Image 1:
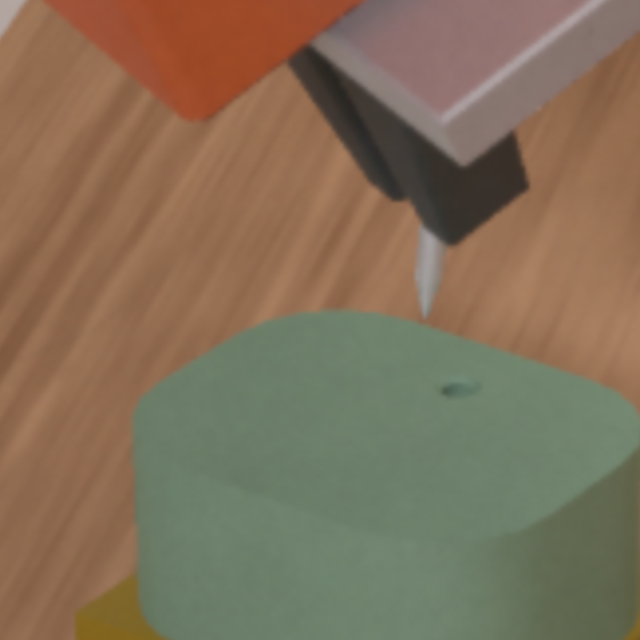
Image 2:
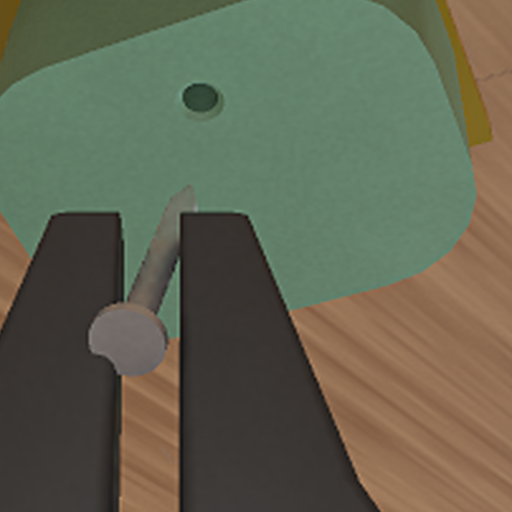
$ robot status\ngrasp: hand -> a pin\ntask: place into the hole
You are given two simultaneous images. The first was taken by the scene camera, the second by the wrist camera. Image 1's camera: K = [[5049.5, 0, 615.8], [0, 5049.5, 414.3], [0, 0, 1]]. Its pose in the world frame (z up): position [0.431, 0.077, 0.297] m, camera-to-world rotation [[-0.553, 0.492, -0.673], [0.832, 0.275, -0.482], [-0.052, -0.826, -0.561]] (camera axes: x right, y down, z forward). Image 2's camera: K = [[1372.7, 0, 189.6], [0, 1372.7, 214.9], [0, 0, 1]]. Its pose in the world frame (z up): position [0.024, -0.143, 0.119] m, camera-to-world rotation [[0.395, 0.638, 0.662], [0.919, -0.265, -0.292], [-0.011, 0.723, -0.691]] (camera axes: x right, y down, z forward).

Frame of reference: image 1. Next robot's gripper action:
Tilt the pin's back end 5.6° to the left and 12.2° nearer to the camera, pivoting on its tip. Move the pin 3.2 mm to the right and 1.6 mm further from the camera. Then guide it straight in.
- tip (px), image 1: (425, 317)
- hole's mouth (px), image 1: (457, 386)
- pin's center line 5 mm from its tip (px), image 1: (429, 268)
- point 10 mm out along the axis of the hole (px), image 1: (458, 295)
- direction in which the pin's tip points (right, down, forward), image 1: [-0.11, 0.96, 0.27]
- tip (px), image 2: (191, 186)
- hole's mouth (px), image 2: (199, 101)
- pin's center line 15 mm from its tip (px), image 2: (157, 268)
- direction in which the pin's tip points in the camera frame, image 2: [0.19, -0.47, 0.86]
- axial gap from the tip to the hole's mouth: 8.4 mm
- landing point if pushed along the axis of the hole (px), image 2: (196, 131)
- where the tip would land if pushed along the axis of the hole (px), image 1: (425, 393)
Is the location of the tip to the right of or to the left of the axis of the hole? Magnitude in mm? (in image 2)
0.1 mm left
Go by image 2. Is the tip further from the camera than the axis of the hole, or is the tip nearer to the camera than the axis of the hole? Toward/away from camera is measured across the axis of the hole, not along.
further
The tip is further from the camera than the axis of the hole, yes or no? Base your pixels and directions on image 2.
yes
